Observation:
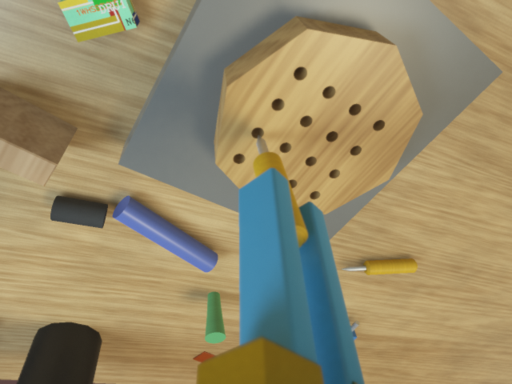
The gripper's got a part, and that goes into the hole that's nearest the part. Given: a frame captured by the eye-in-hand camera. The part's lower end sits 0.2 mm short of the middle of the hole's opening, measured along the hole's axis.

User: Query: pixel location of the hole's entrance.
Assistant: [257, 133]

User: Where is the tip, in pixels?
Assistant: [258, 135]

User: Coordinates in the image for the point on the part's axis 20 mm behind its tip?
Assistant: [266, 160]

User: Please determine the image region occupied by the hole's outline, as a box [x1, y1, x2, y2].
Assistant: [251, 127, 263, 138]

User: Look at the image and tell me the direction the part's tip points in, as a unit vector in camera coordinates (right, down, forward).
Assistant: [-0.15, -0.63, 0.76]

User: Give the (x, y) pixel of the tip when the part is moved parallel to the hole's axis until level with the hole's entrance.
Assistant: [258, 135]

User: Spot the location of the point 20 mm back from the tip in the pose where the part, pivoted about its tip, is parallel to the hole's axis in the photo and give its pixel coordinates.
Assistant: [265, 159]

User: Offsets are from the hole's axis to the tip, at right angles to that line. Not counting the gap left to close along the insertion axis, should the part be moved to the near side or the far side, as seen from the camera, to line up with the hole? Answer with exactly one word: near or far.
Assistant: near

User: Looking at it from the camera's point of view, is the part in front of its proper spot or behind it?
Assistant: behind

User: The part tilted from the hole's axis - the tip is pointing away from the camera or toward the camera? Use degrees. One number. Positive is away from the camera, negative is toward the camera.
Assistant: -1

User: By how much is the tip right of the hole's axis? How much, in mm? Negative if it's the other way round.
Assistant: 0.2
